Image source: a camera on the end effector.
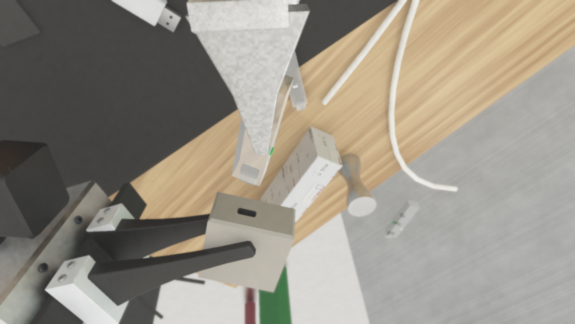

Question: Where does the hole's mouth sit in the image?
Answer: (246, 212)

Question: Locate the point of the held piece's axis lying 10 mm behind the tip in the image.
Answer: (250, 167)

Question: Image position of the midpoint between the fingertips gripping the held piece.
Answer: (262, 135)

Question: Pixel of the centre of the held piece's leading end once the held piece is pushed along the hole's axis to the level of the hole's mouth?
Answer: (239, 213)

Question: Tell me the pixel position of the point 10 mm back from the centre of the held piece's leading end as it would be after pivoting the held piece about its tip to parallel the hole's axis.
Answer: (251, 162)

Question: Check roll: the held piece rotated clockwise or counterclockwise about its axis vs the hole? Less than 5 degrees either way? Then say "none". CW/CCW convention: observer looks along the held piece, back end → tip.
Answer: clockwise

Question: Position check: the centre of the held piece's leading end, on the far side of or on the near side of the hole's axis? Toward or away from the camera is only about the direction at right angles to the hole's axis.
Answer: near side

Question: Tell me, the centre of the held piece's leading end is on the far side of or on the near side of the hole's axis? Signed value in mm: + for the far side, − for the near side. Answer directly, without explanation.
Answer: -1.9

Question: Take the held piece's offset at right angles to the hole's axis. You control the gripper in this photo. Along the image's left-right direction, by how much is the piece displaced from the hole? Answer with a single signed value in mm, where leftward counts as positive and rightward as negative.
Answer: +3.3 mm

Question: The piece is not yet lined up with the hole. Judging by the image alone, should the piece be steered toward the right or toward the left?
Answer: Toward the right

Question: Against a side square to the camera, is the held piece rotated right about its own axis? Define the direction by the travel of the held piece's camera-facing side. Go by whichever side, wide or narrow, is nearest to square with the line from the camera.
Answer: no

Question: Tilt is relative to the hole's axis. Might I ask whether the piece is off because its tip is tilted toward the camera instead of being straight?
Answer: No

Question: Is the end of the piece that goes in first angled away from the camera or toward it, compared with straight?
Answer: away
